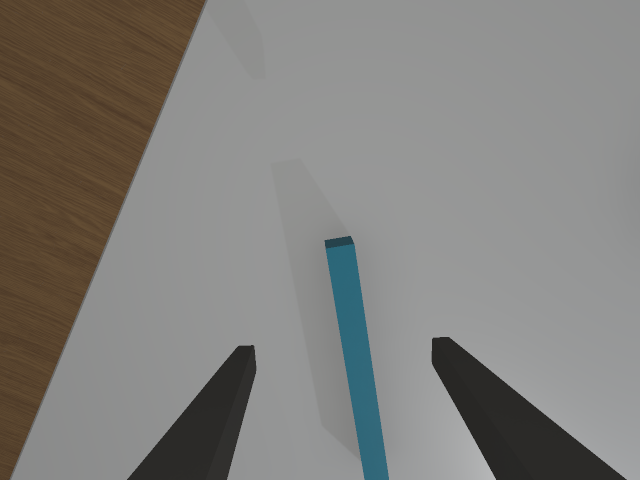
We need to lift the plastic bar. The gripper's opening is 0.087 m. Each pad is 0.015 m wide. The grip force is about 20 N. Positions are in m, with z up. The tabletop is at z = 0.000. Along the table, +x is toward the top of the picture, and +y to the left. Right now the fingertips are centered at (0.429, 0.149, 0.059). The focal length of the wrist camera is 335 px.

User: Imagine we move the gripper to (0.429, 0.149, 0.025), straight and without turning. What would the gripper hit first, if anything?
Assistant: Nothing

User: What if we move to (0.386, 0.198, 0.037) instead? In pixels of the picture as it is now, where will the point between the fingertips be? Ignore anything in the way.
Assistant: (256, 398)

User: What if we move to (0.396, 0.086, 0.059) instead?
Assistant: (465, 408)

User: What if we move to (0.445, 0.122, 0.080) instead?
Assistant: (412, 345)
